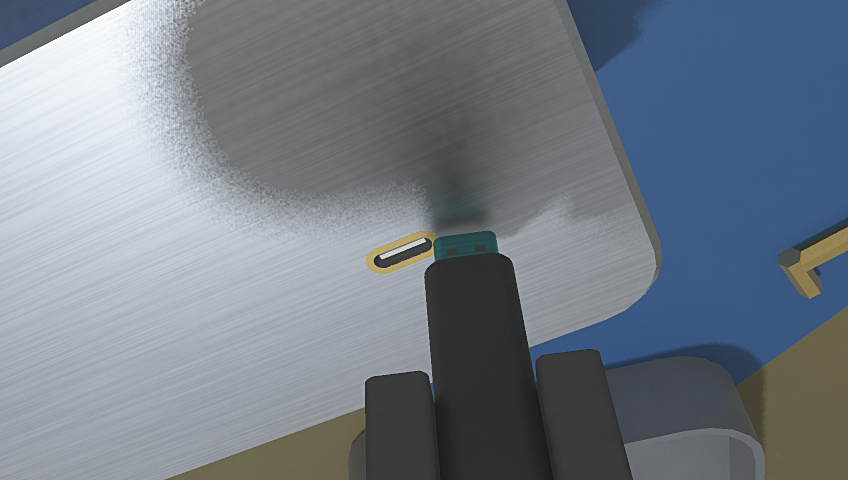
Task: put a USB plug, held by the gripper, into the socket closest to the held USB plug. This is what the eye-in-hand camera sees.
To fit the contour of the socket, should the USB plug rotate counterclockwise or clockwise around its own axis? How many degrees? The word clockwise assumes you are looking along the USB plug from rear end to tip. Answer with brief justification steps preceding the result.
Across its tip, its midline runs from [433, 243] to [495, 235]
Matched to the socket, that would run from [436, 249] to [493, 228]
So it's rolled about 18° clockwise
So: 18 degrees counterclockwise
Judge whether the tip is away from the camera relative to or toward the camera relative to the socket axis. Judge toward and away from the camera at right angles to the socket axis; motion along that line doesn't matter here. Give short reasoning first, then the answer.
Tip at [464, 239], socket at [402, 252]
Gap along the axis ≈ 1.5 mm
Pushed straight in, it lands at [463, 231]
Its miss has a component of 13.1 px toward the camera
Scale that way ≈ 5.56 px/mm
Offset = 13.1 / 5.56 = 2.4 mm
So: Toward
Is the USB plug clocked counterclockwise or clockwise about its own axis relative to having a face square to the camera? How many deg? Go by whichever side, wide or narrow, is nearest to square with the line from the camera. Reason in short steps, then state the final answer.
Across its tip, its midline runs from [433, 243] to [495, 235]
Square to the camera, that would run from [433, 243] to [495, 235]
So it's rolled about 0°
So: 0 degrees
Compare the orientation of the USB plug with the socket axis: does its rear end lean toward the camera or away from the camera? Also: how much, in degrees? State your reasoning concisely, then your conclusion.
If it were straight, the USB plug would be seen about 42° from end-on
It's seen about 44° from end-on
Its rear end leans 44 - 42 = 2° away from the camera, so its tip points toward the camera
So: 2 degrees away
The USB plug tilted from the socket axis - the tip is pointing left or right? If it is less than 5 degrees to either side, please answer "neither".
neither
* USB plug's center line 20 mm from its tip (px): [480, 359]
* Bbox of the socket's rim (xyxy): [373, 237, 432, 267]
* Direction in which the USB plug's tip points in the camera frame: [-0.06, -0.68, 0.73]
